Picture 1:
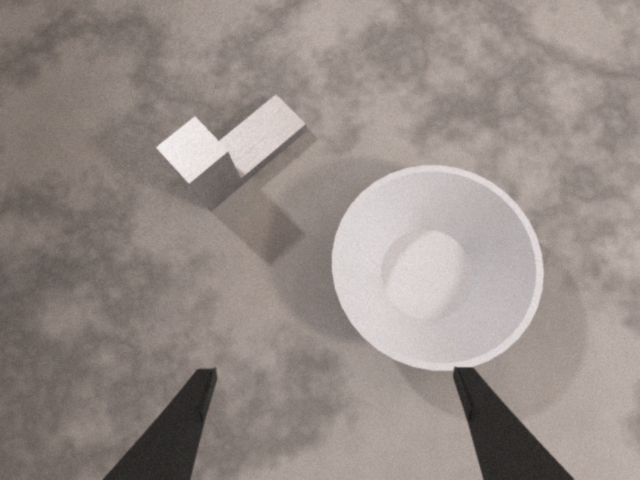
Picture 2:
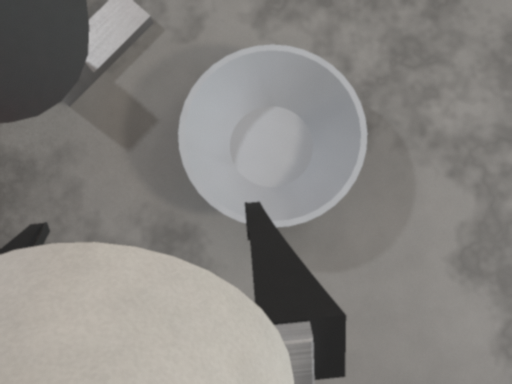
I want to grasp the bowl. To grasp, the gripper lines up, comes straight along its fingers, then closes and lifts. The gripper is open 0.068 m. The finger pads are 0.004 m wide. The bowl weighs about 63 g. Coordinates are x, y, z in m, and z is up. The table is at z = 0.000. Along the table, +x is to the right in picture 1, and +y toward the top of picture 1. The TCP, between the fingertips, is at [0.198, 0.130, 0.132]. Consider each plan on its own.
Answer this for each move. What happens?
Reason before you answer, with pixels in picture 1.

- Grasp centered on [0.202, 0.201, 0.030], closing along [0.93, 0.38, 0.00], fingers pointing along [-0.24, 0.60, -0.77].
Open fingertips: [280, 256] and [401, 208]
Their height above the table: 0.030 m
Way in: clear.
The fingers overlap it by 0.005 m from their tips.
They meet a corner or a slope.
That's too steep for friction to hold.
Answer: It slips out of the fingers as they lift.

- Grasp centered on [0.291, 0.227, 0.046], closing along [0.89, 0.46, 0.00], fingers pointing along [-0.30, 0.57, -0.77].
Open fingertips: [462, 200] and [578, 140]
Their height above the table: 0.046 m
Way in: clear.
Between the pads: nothing. They close 0.016 m short of it.
Answer: The fingers miss it, and close on air.
